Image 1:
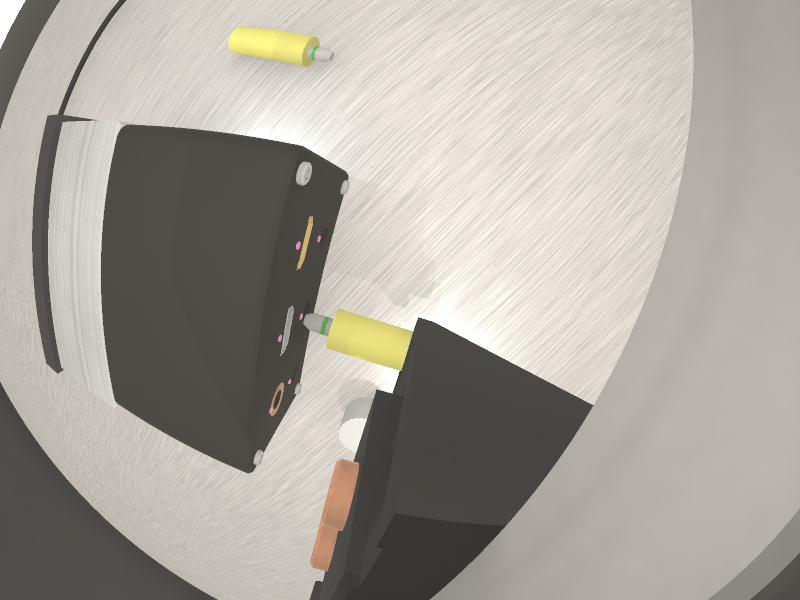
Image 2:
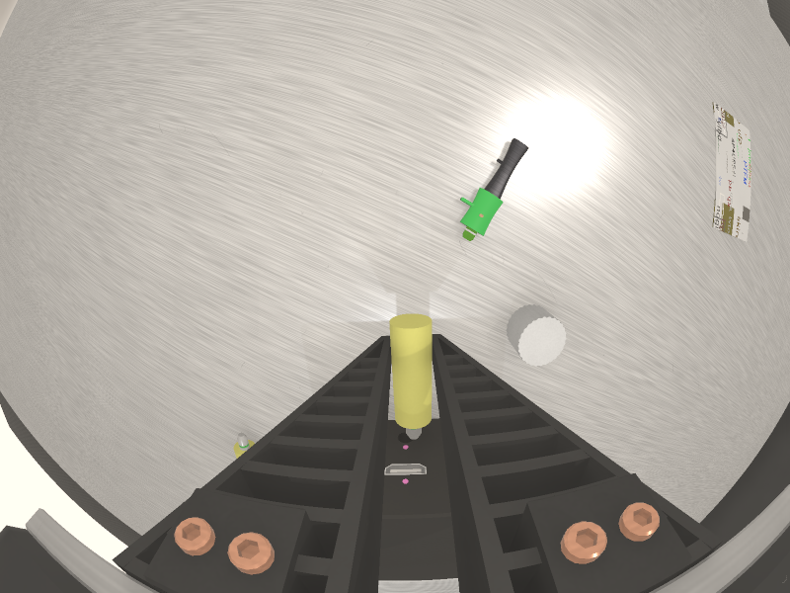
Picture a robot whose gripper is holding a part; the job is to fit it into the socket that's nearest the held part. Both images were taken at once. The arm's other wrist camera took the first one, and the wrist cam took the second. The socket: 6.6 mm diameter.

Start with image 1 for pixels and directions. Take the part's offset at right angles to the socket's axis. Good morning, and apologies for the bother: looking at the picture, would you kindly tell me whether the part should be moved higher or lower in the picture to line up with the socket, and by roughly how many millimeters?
Higher, by 3.0 mm

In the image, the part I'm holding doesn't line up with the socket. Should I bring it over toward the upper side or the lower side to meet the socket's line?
upper

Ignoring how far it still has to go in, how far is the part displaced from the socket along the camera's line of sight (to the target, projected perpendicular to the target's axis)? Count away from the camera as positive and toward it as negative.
+1.5 mm

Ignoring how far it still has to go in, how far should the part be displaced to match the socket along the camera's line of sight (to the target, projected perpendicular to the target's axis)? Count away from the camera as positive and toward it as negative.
-1.5 mm

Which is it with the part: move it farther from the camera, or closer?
Move it closer to the camera, 1.5 mm.
